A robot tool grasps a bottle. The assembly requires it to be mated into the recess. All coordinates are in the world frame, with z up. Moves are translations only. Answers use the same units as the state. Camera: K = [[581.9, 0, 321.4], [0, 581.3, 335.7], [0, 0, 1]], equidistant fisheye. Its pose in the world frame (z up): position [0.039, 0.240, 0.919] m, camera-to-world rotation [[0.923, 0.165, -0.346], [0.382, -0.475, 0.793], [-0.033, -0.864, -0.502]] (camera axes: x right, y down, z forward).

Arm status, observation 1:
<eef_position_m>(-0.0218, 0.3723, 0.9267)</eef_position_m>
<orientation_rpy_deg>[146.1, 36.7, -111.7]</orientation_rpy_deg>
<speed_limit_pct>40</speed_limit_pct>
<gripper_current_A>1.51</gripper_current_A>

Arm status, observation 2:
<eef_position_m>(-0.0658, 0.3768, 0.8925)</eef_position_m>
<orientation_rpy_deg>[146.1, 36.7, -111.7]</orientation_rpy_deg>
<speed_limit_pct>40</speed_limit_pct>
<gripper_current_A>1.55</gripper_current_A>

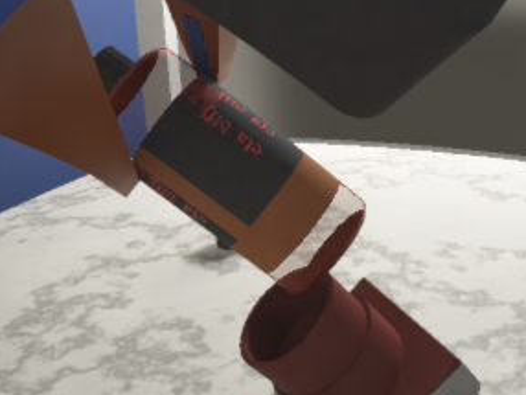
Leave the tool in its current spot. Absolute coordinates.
(-0.0658, 0.3768, 0.8925)
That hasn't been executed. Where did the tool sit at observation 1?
(-0.0218, 0.3723, 0.9267)
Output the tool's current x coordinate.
-0.0658
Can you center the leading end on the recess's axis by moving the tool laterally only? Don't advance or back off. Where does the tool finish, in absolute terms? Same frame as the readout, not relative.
(-0.0894, 0.3724, 0.8763)
